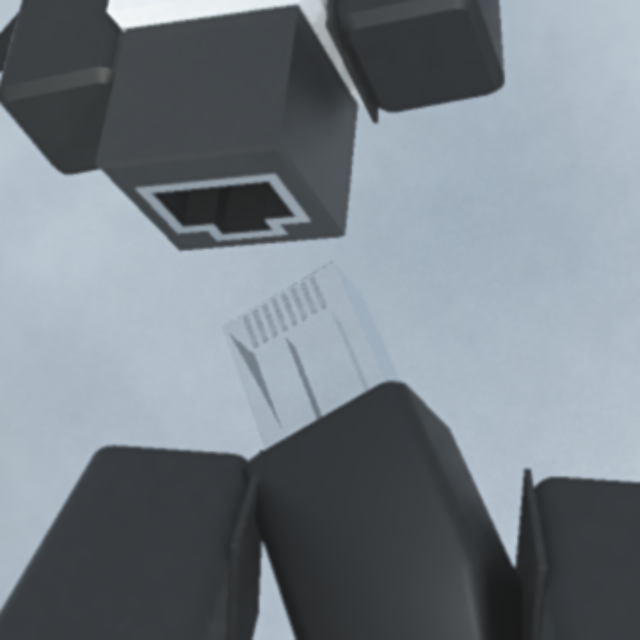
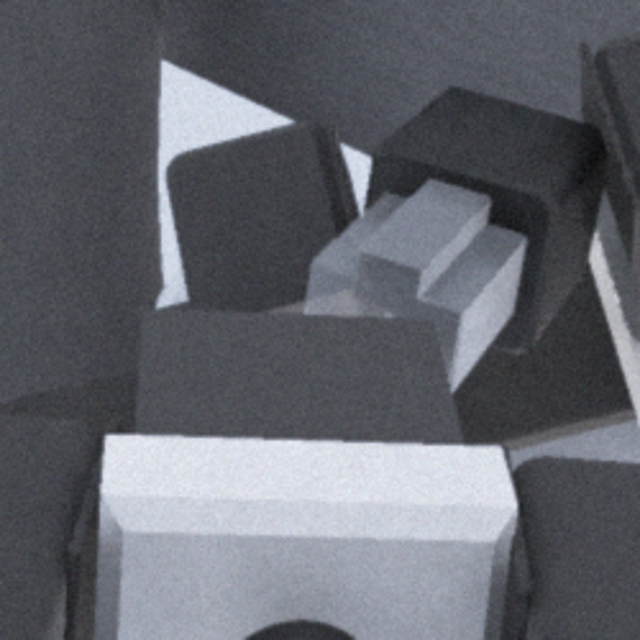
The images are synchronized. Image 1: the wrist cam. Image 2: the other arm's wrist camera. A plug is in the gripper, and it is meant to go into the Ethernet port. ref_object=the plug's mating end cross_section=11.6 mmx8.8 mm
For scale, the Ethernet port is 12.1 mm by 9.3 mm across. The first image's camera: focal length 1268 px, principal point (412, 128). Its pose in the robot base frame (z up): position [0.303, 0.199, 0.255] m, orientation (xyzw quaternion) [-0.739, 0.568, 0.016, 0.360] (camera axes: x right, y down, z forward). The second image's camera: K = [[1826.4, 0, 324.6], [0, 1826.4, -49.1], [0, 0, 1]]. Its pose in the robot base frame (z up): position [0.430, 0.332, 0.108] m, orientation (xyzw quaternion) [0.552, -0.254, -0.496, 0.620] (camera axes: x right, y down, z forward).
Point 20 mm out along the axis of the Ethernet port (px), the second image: (267, 287)
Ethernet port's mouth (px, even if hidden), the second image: (278, 433)
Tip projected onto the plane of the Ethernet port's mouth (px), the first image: (304, 209)
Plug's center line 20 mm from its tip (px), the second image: (470, 229)
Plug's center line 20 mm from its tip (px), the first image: (368, 497)
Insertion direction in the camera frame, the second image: [0.07, 0.30, -0.95]
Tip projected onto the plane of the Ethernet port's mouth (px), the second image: (394, 407)
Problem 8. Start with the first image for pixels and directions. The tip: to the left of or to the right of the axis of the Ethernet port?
Right
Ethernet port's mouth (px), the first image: (224, 204)
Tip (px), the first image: (292, 307)
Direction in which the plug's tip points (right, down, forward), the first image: [-0.37, -0.69, 0.62]
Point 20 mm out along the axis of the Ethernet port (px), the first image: (192, 404)
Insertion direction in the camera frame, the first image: [0.06, -0.84, 0.53]
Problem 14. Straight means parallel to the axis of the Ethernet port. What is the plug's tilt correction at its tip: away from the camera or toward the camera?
The tip needs 14° toward the camera.
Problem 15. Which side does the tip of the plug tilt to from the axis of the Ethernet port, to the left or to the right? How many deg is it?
23° left
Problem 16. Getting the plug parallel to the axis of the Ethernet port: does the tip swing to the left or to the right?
Right
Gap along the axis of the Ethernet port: 10 mm
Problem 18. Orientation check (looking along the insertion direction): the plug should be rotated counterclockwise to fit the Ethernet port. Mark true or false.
False
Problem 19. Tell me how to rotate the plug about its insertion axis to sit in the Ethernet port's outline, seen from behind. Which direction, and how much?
Clockwise, 4 degrees
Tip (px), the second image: (379, 328)
